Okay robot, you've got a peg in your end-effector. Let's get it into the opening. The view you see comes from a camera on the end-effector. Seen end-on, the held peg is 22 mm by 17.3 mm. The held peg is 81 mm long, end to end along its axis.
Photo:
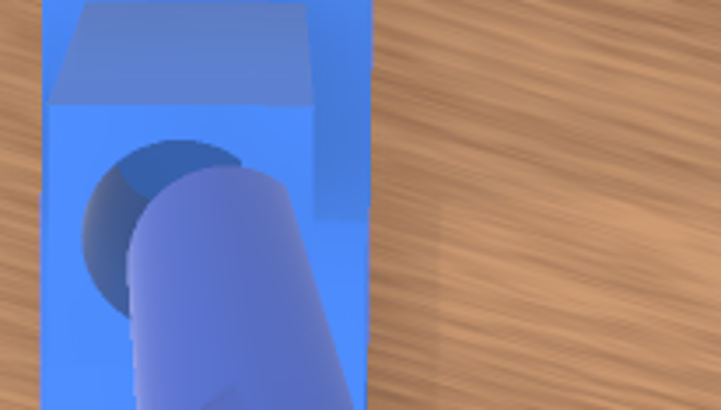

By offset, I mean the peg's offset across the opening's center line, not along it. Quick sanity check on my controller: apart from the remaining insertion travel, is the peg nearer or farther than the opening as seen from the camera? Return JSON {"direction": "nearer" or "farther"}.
{"direction": "nearer"}

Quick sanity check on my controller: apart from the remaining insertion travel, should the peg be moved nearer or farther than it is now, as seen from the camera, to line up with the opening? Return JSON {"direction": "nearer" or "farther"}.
{"direction": "farther"}

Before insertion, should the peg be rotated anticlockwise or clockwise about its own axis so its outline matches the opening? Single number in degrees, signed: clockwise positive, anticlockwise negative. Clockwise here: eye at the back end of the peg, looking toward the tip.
-7

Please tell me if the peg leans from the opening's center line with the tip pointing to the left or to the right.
left

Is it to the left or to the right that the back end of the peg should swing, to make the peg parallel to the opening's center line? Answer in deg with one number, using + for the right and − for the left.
-7
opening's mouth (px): (179, 236)
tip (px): (222, 259)
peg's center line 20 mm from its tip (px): (240, 349)
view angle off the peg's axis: 26°
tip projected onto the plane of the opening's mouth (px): (225, 206)
